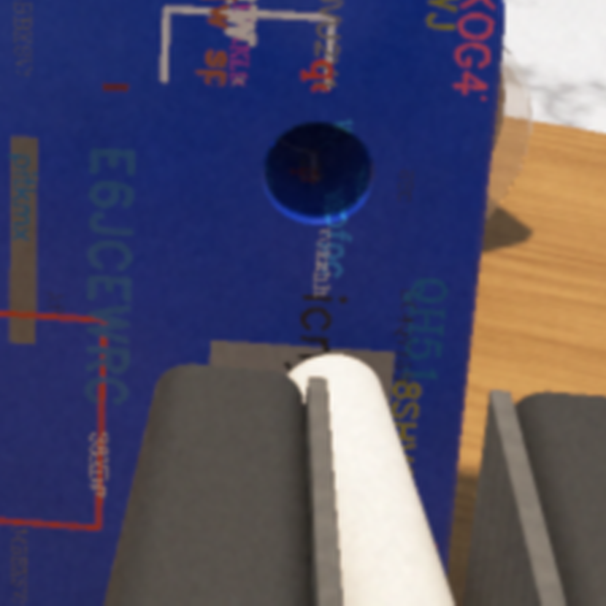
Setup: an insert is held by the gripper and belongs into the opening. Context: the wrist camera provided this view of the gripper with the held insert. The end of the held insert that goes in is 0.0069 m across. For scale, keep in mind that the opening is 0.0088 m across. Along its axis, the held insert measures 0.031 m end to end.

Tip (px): [329, 402]
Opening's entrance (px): [317, 173]
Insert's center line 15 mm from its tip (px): [373, 560]
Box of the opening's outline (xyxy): [264, 124, 371, 220]
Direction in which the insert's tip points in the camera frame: [-0.05, -0.31, 0.95]
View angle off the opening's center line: 26°
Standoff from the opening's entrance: 30.8 mm
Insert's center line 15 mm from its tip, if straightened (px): [340, 559]
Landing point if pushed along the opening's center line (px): [315, 188]
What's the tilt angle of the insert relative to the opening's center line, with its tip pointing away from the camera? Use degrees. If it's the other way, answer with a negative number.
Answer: -1
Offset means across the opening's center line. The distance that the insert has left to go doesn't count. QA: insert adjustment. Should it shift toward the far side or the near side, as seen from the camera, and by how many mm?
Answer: Near side, 1.4 mm
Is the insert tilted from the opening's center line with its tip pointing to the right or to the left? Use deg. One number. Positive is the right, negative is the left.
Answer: -7
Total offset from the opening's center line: 1.4 mm
